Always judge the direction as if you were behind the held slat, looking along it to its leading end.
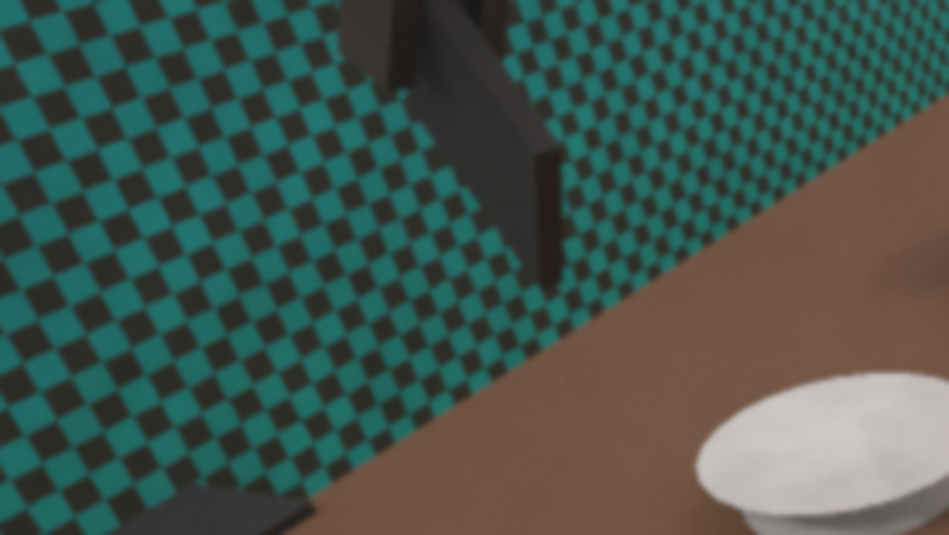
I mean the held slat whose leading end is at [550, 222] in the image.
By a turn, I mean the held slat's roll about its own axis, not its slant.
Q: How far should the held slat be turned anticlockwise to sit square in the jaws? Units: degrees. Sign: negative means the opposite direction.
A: 19

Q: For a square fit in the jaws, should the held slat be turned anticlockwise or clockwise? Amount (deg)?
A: anticlockwise, 19 deg
